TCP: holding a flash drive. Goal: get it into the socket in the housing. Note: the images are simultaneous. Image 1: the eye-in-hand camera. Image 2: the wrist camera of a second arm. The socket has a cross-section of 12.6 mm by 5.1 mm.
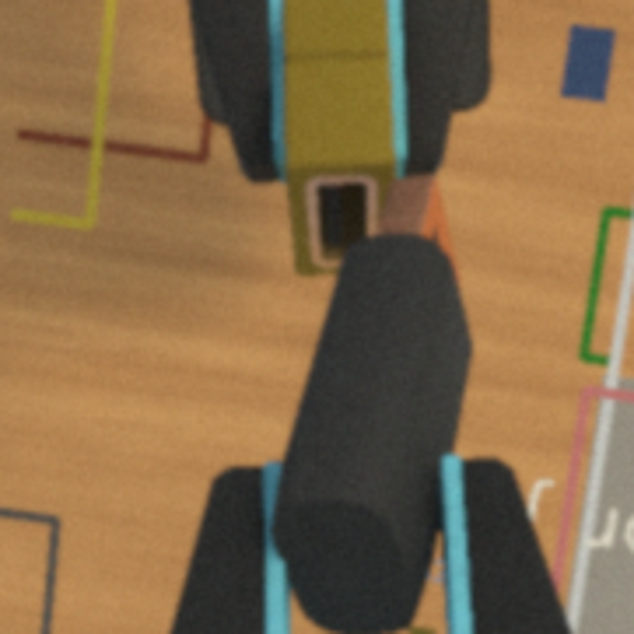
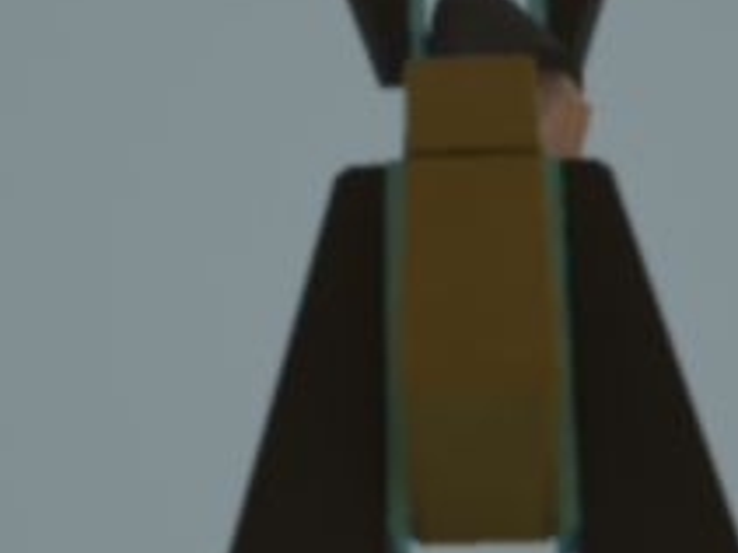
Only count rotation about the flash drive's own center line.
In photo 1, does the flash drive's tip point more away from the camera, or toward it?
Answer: Away
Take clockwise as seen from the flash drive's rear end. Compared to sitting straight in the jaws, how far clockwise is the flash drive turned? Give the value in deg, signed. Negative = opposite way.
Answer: -13
